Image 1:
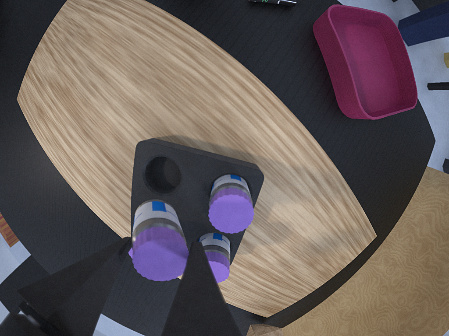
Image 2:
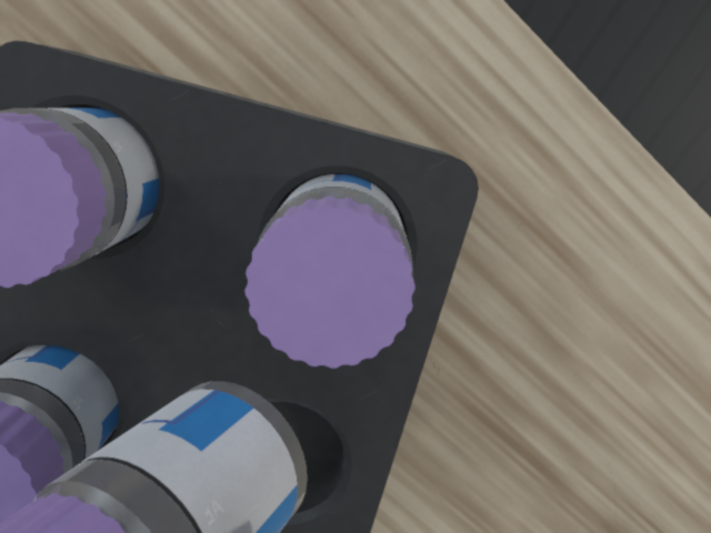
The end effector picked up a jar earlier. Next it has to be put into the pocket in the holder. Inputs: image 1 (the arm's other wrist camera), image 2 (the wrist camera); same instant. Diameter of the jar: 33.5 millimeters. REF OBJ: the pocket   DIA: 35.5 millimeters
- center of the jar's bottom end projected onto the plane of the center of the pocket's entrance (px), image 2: (265, 383)
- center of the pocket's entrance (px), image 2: (280, 463)
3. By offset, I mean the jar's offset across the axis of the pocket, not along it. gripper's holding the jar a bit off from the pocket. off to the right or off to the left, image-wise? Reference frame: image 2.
to the left
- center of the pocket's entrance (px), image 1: (161, 176)
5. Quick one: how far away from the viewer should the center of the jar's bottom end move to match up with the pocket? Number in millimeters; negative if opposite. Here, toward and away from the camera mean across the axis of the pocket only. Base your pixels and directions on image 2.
22
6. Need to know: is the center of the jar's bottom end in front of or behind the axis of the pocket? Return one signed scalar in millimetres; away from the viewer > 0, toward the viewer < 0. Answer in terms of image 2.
-22
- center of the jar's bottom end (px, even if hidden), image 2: (242, 449)
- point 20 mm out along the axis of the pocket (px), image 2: (269, 511)
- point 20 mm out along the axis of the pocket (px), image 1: (153, 183)
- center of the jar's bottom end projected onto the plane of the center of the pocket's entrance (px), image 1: (167, 200)
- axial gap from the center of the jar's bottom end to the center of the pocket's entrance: 32 mm
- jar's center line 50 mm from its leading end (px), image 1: (161, 260)
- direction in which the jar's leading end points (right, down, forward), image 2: [0.41, -0.26, 0.87]
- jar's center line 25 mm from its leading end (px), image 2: (159, 525)
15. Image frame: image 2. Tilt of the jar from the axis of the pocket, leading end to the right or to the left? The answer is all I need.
right
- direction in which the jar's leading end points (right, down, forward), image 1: [-0.40, -0.21, 0.89]
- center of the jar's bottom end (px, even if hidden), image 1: (155, 217)
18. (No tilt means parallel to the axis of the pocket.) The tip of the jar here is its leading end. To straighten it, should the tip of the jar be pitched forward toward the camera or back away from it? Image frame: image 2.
The tip should be pitched back away from the camera.
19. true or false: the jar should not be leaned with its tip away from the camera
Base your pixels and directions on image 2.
false
